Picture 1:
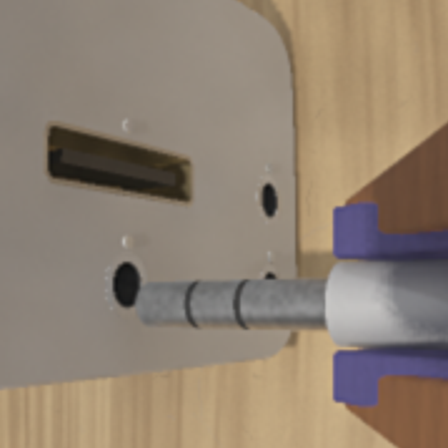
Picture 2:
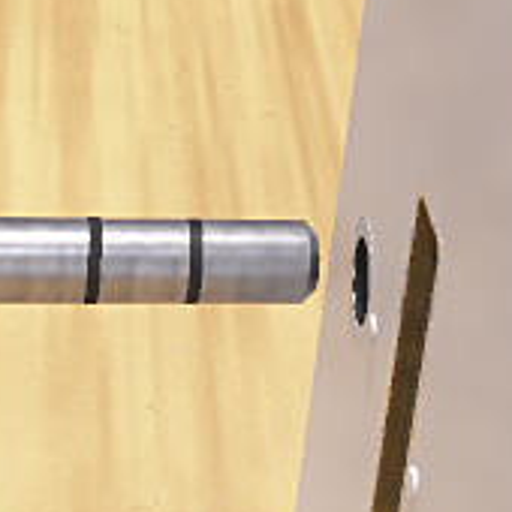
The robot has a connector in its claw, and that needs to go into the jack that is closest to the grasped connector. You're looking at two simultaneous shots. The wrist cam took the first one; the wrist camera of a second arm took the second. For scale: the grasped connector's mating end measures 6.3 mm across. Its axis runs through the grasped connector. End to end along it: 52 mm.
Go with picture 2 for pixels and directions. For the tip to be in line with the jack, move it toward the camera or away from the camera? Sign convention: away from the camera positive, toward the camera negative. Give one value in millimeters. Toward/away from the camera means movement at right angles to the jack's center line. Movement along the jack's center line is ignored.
-2.4
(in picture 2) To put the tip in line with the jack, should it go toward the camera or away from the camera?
Toward
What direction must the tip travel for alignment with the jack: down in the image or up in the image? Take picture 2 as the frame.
Down
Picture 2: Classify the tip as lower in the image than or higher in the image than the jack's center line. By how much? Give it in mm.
1.4 mm higher
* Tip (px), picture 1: (145, 304)
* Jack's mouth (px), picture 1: (127, 284)
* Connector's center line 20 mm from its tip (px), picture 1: (269, 304)
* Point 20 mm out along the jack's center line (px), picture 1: (247, 282)
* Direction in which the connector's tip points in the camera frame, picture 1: [-0.79, 0.00, 0.61]
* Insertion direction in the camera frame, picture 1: [-0.79, 0.00, 0.61]
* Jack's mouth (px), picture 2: (361, 281)
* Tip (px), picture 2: (314, 261)
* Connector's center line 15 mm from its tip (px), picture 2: (118, 260)
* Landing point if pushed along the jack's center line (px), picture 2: (355, 262)
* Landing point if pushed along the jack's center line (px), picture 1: (127, 304)
